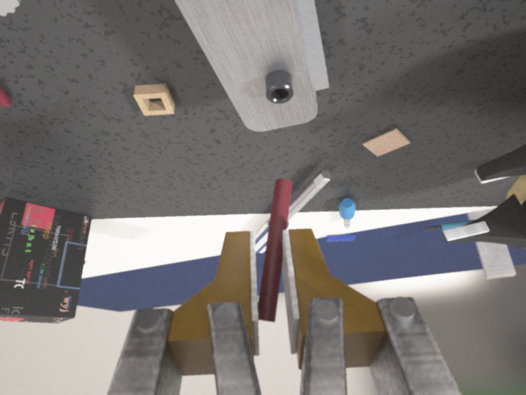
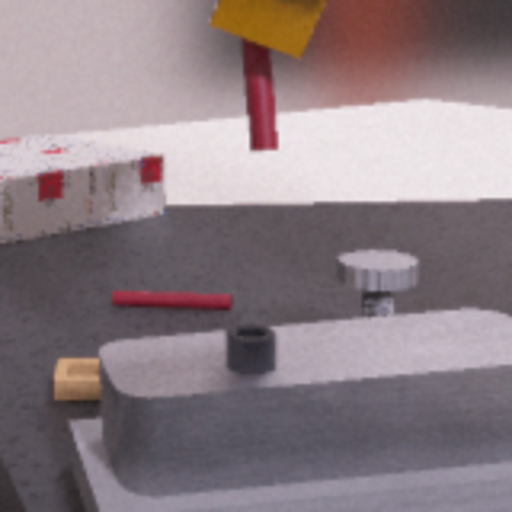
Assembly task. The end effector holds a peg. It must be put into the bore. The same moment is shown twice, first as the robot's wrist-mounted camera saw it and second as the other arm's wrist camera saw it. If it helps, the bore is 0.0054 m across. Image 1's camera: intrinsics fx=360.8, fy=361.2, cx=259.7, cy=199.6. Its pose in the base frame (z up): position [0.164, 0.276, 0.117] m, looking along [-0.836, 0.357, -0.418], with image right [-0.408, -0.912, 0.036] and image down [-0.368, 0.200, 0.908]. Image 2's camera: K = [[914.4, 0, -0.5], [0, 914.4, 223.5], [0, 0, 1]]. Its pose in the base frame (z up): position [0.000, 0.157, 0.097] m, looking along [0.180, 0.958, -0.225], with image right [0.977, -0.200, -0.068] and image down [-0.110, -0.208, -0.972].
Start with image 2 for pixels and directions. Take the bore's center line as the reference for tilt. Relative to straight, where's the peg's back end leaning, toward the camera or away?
It's leaning away from the camera.

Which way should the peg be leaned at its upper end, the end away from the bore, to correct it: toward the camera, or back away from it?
Toward the camera

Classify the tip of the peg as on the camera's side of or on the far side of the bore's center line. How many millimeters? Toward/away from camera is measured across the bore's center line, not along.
Far side, 1 mm

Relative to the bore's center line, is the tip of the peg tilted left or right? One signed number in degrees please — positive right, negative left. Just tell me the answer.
5

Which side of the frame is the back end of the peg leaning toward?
Left
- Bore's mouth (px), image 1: (279, 95)
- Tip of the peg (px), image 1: (283, 181)
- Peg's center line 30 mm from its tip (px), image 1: (269, 288)
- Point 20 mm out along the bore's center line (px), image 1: (283, 146)
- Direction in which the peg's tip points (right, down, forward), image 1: [0.14, -0.93, 0.35]
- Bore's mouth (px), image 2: (250, 331)
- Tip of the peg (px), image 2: (264, 150)
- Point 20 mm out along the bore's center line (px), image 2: (250, 226)
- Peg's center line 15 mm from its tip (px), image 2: (257, 66)
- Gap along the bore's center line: 34 mm
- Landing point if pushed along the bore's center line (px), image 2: (265, 330)
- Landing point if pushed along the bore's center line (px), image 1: (277, 90)

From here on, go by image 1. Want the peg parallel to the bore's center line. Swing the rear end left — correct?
No

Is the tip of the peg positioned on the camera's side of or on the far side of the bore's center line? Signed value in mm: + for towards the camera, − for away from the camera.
3

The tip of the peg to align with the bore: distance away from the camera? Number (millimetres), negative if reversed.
3
